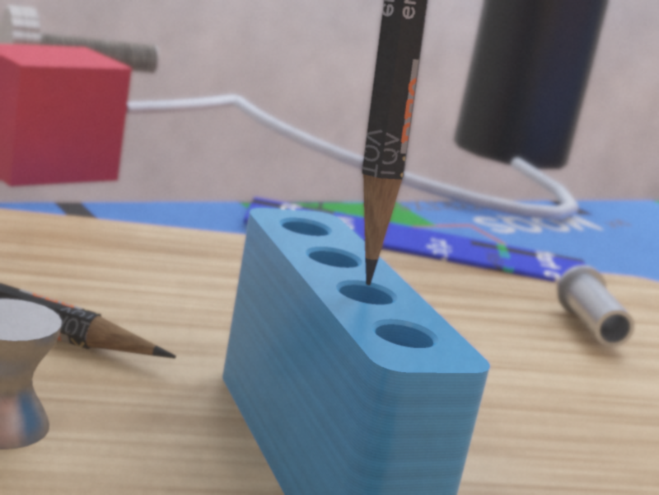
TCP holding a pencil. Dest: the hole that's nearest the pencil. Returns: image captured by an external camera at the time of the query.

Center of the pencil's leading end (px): (368, 284)
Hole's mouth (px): (366, 292)
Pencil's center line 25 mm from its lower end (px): (384, 163)
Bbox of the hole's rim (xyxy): [339, 281, 393, 303]
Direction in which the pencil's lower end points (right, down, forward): [-0.12, 0.97, 0.22]
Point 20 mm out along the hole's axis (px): (386, 199)
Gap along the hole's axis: 1.7 mm
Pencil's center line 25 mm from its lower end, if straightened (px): (392, 167)
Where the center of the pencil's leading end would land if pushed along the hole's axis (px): (366, 292)
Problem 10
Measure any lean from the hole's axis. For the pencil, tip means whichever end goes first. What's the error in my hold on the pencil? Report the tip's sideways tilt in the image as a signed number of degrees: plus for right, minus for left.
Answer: 4°
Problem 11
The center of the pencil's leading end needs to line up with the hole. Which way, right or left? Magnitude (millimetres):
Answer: 0.0 mm
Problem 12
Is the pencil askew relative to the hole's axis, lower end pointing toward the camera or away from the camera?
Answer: Toward
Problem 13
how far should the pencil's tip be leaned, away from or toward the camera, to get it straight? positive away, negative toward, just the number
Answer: +5°
